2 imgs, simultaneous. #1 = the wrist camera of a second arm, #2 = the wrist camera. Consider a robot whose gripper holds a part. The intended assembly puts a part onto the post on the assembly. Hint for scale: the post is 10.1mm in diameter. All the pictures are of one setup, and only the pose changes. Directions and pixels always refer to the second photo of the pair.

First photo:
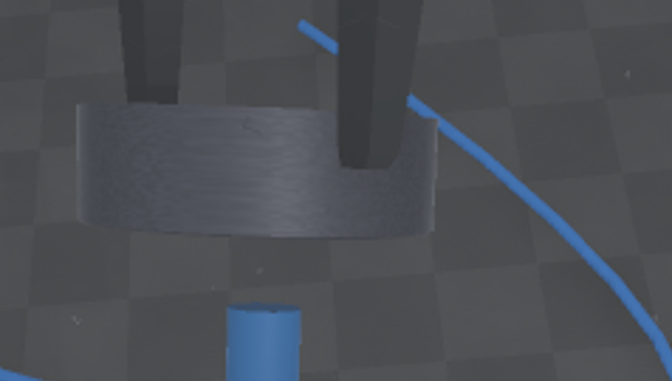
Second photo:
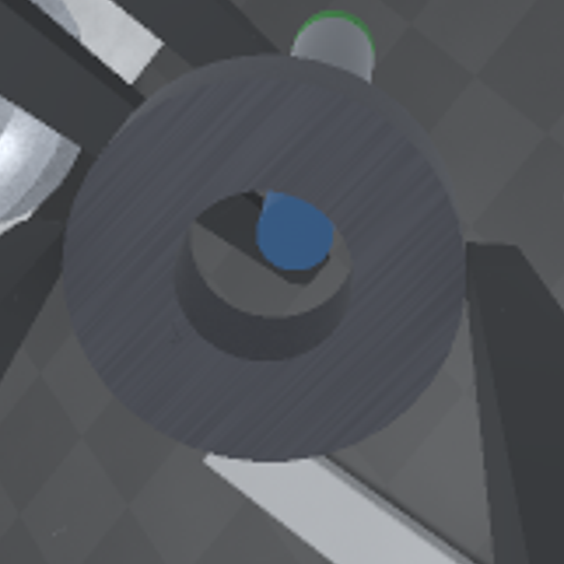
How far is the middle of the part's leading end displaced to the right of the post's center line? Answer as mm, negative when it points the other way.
-3
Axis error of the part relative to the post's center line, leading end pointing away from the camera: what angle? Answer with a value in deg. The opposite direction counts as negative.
0.0
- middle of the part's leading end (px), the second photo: (273, 239)
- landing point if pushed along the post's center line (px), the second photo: (280, 212)
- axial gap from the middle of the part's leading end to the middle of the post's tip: 11 mm

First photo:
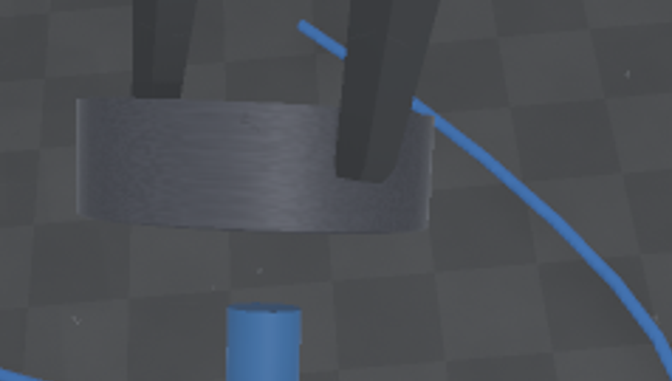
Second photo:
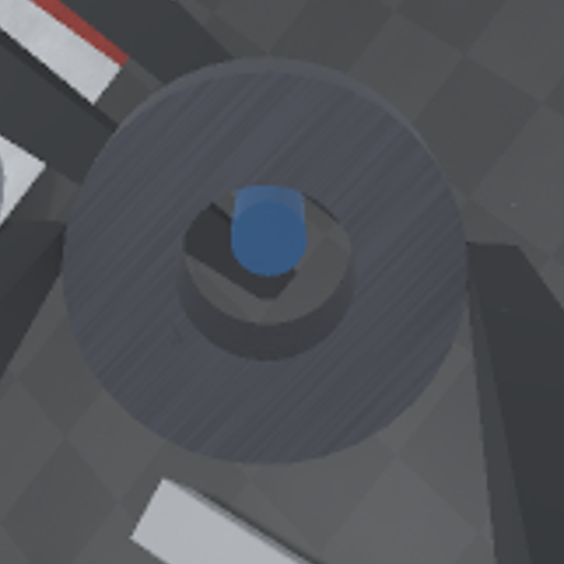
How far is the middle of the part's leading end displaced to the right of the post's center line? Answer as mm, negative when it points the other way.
0
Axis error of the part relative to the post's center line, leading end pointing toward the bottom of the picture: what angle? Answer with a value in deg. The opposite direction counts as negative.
-0.3
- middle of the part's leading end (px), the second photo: (267, 243)
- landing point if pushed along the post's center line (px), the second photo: (267, 222)
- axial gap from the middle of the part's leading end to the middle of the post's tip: 12 mm

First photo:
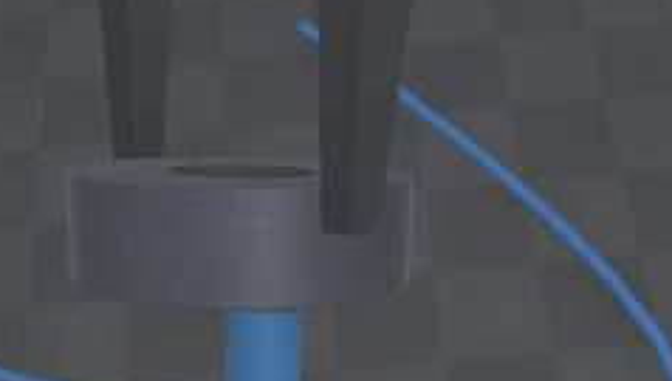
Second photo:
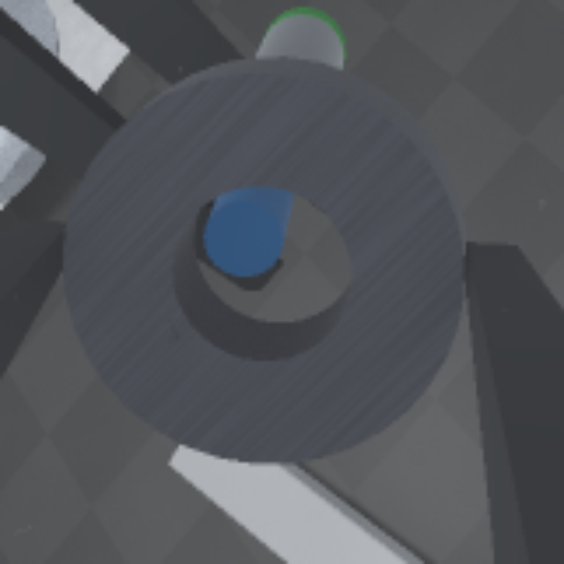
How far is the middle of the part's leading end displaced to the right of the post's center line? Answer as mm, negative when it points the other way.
+4
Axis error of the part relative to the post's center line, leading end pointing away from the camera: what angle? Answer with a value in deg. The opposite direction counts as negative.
+2.3
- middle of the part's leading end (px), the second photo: (277, 242)
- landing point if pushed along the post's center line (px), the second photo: (279, 233)
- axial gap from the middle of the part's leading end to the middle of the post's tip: 4 mm

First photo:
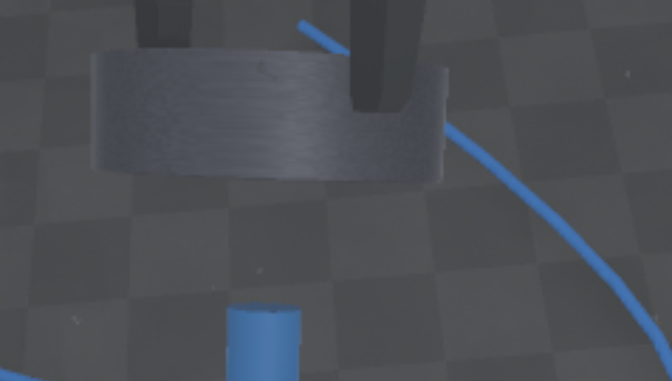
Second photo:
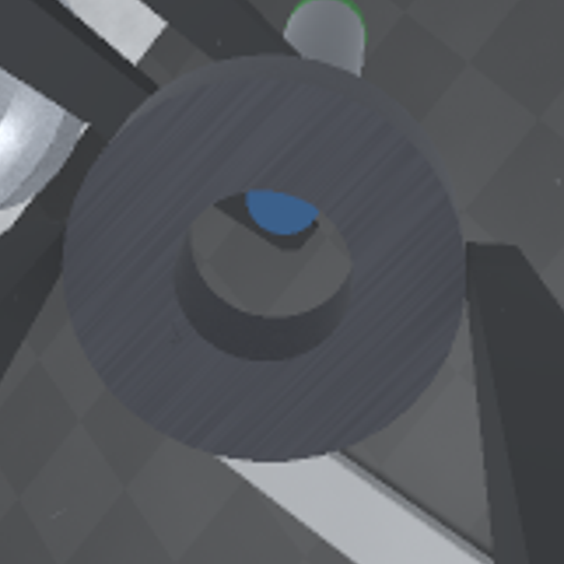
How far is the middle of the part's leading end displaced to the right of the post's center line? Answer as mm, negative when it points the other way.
0
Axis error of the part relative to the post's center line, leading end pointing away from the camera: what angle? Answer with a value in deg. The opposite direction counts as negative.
0.0
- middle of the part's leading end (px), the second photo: (273, 239)
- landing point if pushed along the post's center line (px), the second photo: (283, 199)
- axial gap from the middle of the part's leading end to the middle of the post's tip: 18 mm
